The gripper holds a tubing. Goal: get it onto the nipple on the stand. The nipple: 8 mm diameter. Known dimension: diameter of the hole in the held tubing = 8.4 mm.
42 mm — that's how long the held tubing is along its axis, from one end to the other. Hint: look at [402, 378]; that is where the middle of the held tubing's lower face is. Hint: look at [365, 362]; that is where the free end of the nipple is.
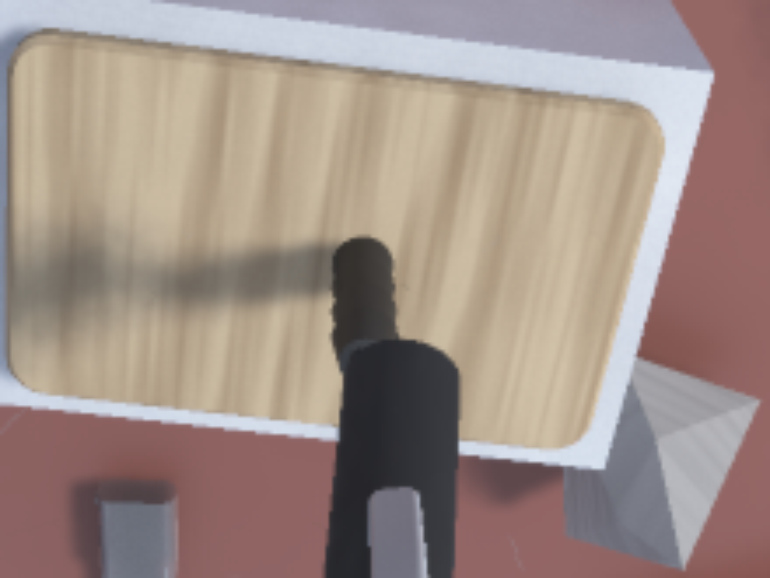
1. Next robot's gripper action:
Tilt the tubing's back end 5.4 degrees right and 16.0 degrees to the near side, pivoting on its leading end. Shift the tubing 3.9 mm left and 4.3 mm to the far side. Then push it straight on.
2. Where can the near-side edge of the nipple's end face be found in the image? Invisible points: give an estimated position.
[364, 338]
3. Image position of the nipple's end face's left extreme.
[338, 364]
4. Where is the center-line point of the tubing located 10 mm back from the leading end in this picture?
[397, 448]
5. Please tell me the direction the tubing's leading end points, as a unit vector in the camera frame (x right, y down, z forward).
[0.08, -0.78, 0.62]
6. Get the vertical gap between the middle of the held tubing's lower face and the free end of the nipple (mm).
11.5
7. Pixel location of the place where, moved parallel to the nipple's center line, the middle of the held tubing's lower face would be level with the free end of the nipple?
[398, 327]
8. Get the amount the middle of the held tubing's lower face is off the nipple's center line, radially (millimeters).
5.9
